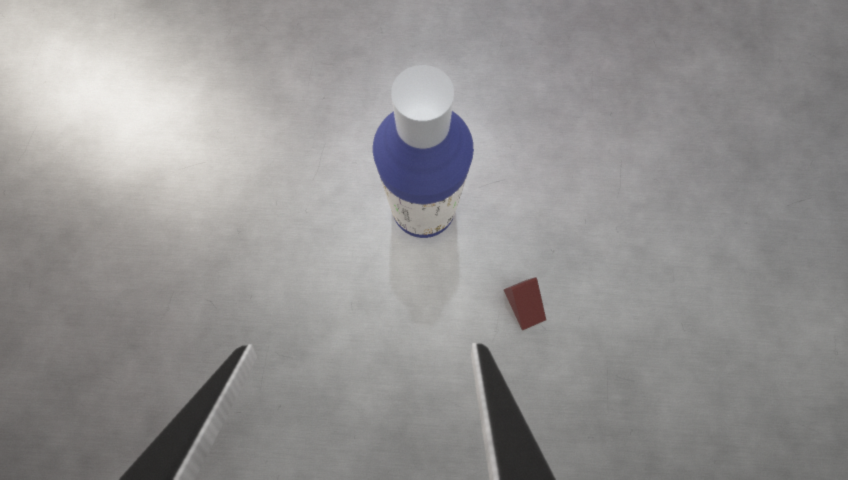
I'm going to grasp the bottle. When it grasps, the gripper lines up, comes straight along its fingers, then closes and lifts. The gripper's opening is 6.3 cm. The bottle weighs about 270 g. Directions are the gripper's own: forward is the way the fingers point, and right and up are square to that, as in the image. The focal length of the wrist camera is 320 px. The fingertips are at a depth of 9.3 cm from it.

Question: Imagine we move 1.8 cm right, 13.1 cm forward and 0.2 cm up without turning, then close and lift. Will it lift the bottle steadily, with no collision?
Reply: Yes.

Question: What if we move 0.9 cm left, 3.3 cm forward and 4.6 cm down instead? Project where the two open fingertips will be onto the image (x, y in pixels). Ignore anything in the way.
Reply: [296, 354] and [434, 353]

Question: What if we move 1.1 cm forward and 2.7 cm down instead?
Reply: [289, 372] and [462, 371]

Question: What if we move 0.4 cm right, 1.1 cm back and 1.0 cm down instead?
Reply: [263, 407] and [490, 405]

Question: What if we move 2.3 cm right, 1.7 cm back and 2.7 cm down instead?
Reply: [336, 455] and [551, 454]

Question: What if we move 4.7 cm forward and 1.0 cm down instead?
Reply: [309, 273] and [455, 272]

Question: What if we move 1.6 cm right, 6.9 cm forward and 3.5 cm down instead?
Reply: [362, 285] and [480, 284]

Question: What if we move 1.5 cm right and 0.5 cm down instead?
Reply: [310, 359] and [521, 358]
